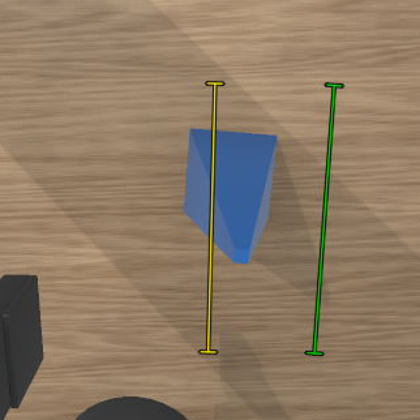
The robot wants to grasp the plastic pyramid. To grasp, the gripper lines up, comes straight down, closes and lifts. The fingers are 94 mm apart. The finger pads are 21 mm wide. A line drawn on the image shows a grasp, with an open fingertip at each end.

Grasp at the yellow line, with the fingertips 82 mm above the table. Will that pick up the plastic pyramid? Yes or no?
Yes
